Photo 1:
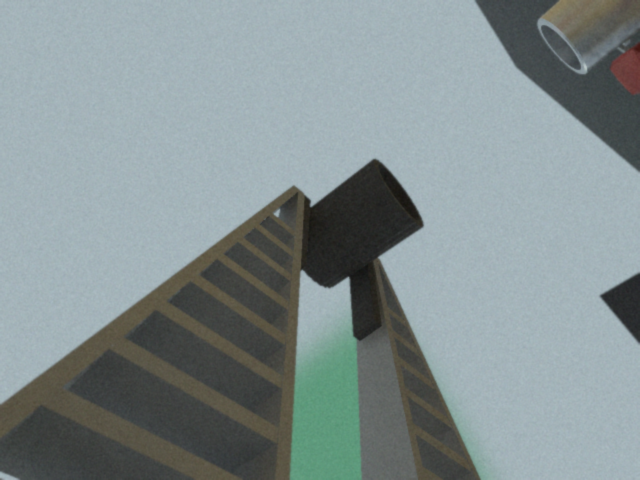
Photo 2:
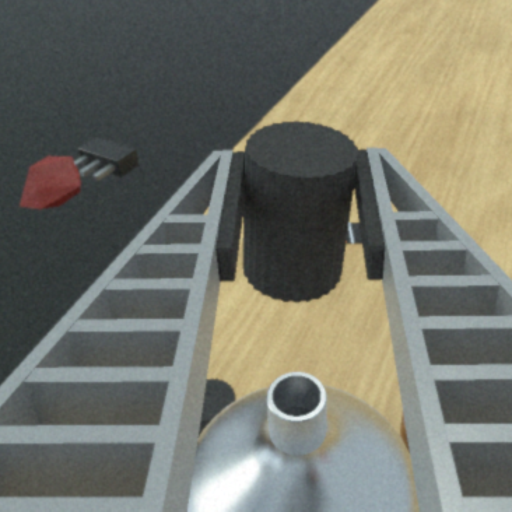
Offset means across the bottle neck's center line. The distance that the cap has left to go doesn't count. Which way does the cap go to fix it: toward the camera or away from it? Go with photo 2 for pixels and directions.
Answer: Away from the camera, 3.2 mm.
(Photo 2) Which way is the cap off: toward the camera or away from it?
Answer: Toward the camera, 3.2 mm.
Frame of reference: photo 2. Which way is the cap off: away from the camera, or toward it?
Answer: toward
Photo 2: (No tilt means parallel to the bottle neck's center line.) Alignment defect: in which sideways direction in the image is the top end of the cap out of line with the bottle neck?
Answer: Right
